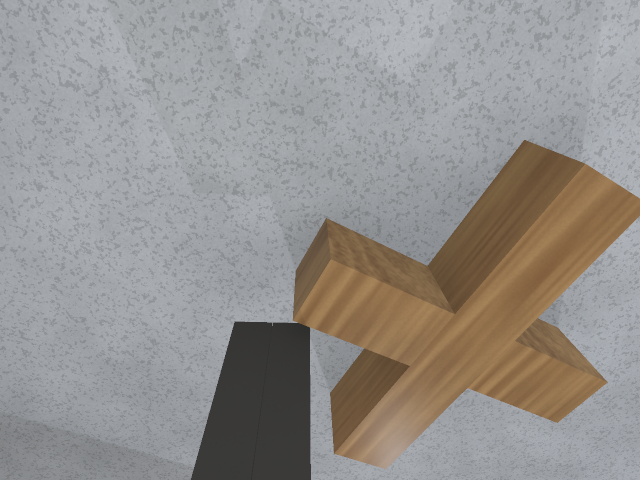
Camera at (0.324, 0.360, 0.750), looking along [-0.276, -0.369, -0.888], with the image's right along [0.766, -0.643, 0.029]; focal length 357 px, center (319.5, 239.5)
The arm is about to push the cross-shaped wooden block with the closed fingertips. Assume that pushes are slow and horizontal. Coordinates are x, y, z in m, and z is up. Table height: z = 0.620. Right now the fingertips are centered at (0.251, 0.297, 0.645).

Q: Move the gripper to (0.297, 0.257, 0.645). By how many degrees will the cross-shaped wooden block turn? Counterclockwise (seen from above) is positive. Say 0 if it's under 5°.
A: -11
